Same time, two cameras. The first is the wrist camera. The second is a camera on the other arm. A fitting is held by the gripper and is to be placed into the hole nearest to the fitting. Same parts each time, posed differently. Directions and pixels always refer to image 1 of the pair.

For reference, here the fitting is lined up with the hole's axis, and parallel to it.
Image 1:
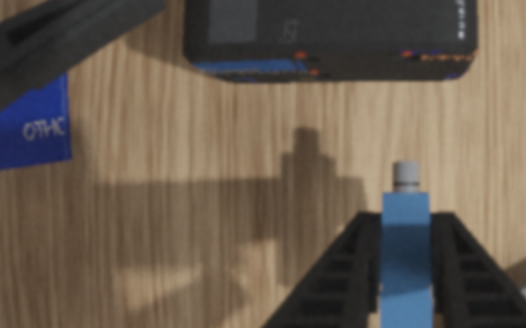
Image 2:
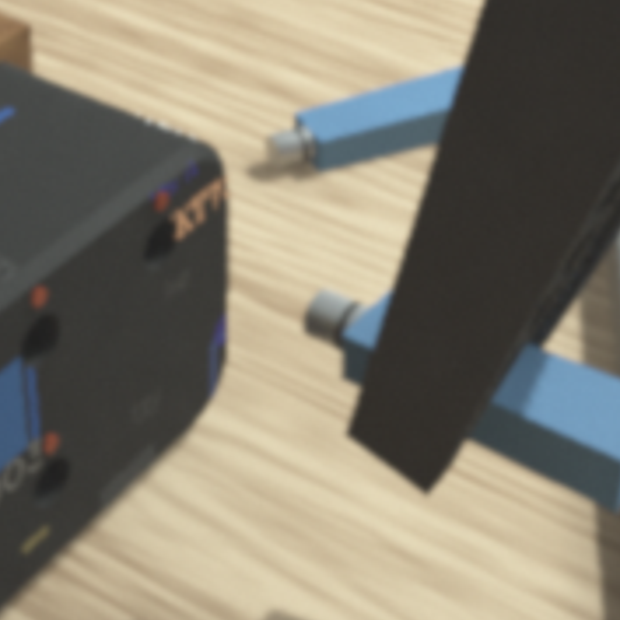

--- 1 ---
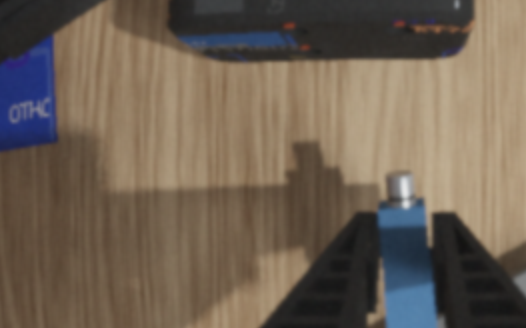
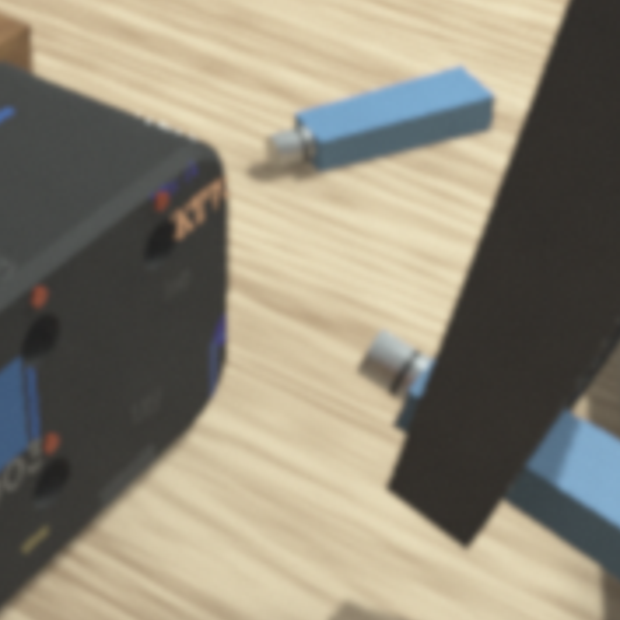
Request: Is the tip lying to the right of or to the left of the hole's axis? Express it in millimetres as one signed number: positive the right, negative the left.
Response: 0

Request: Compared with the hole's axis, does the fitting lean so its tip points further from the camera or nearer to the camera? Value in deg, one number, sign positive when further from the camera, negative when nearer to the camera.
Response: -16

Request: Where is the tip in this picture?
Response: (399, 173)

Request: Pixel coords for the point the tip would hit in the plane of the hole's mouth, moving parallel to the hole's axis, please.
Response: (399, 32)

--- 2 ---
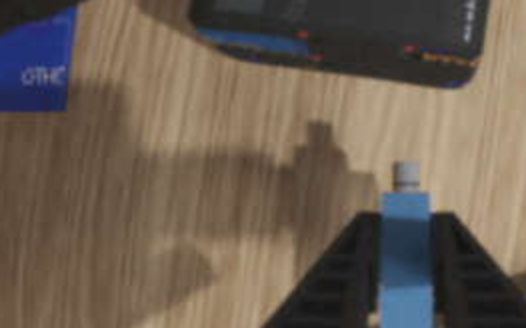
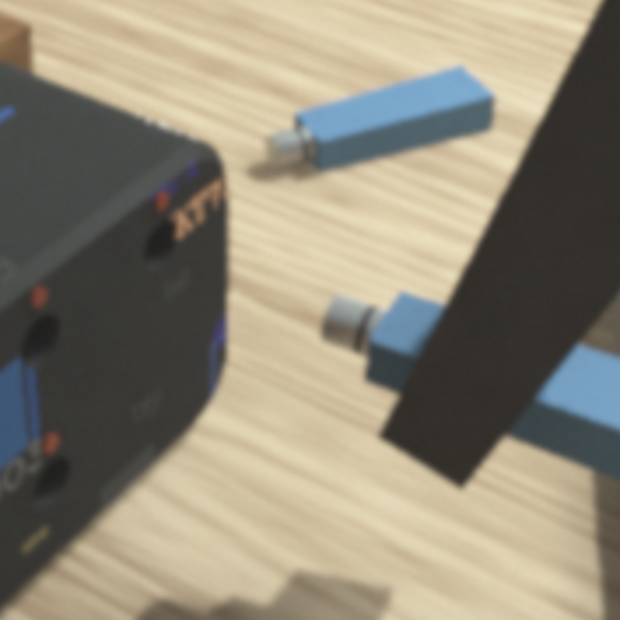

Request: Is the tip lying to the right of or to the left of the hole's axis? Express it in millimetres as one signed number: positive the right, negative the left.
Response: +3

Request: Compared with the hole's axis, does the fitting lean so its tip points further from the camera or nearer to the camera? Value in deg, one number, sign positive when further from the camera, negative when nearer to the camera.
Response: -2

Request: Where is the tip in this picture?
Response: (405, 161)

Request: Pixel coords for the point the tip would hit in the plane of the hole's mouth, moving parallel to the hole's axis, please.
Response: (421, 59)

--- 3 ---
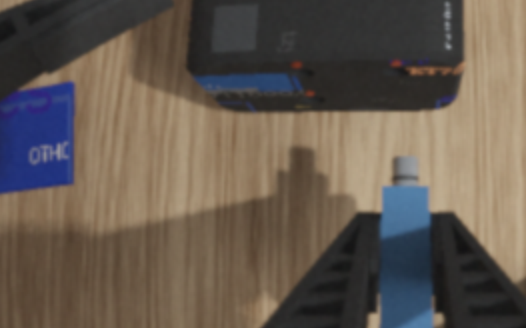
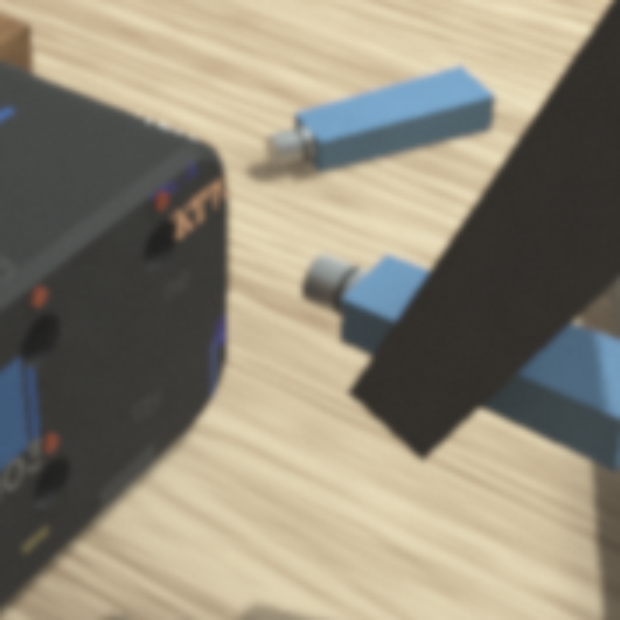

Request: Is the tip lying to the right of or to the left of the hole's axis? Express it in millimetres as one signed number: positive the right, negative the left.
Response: +2

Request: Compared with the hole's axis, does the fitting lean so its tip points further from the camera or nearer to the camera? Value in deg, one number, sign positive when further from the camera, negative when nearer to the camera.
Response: 0

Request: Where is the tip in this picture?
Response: (405, 158)

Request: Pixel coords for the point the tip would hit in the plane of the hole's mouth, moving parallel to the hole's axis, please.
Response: (405, 67)

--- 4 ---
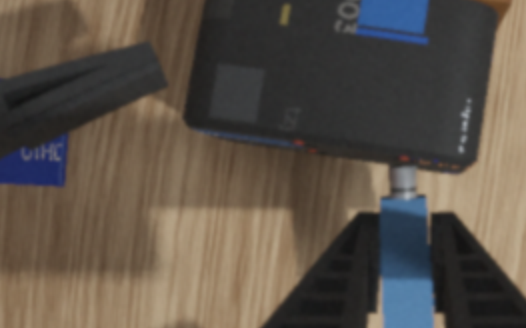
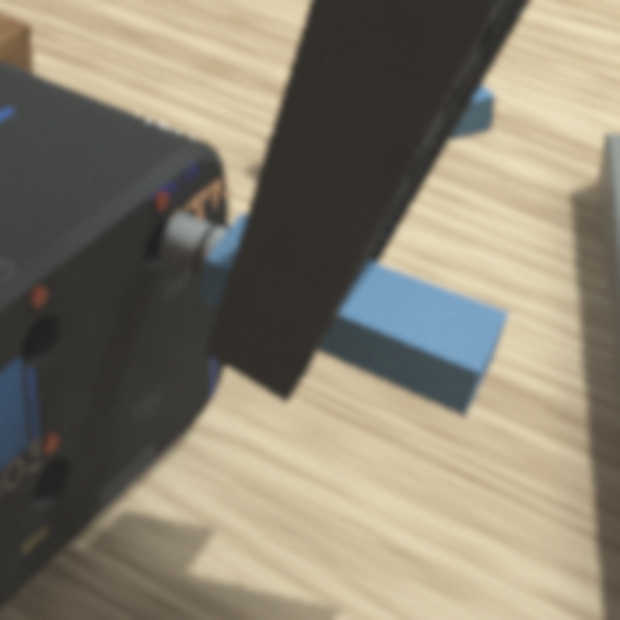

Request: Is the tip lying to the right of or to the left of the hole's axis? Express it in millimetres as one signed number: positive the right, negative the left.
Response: 0

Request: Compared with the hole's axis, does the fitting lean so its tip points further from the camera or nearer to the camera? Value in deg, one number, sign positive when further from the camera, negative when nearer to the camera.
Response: -9

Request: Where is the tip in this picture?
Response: (402, 166)

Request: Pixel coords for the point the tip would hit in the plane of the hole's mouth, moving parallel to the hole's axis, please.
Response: (403, 158)
